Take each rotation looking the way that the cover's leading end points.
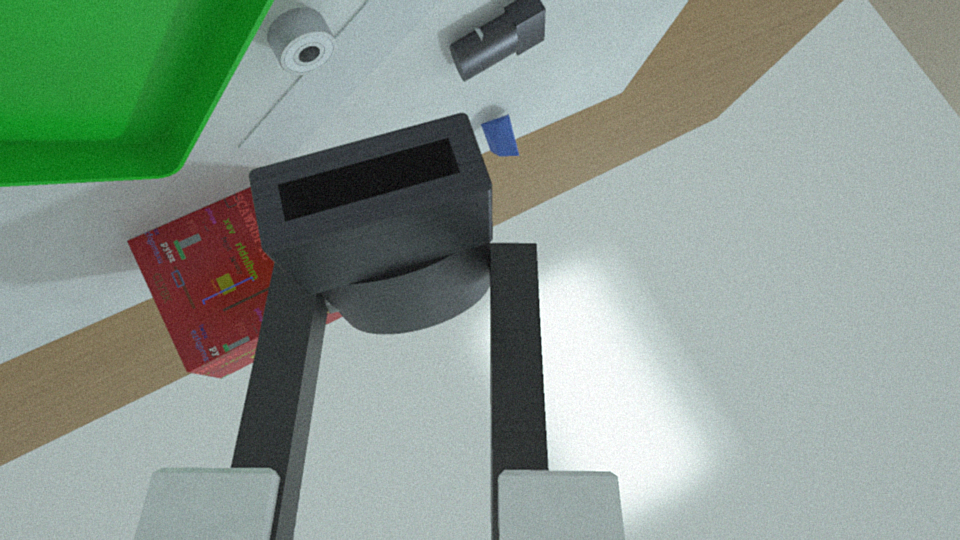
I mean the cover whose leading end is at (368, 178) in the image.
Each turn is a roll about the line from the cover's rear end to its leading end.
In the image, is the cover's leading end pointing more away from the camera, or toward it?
Toward
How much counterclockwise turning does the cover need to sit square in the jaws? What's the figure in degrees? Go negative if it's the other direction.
17
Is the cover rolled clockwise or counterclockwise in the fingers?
Clockwise
